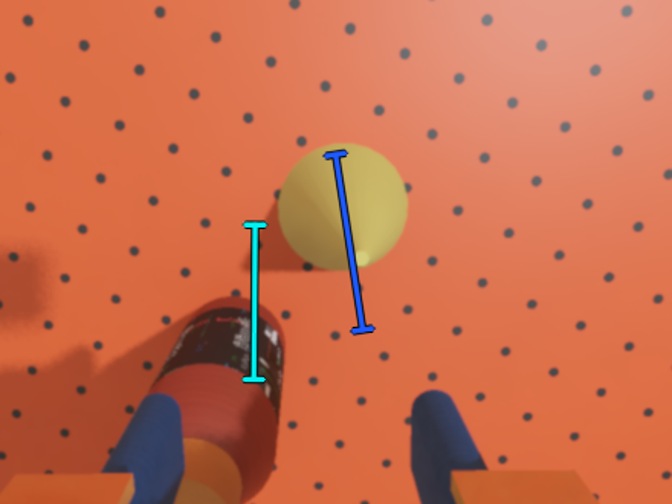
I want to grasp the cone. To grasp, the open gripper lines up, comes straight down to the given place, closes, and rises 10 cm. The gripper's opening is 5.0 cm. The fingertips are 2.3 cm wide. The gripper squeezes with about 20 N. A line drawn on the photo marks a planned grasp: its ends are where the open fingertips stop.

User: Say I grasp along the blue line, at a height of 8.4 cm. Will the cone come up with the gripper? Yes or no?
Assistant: Yes
